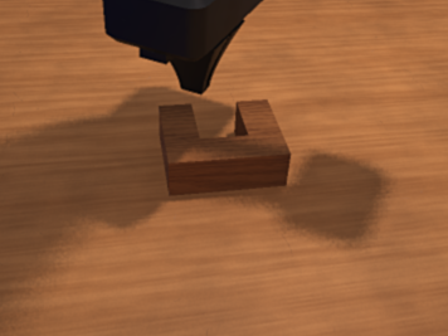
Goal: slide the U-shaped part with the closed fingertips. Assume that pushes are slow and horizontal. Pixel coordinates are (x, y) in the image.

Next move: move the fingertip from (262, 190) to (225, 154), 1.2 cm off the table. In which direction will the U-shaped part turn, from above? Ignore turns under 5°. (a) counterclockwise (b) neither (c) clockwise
b
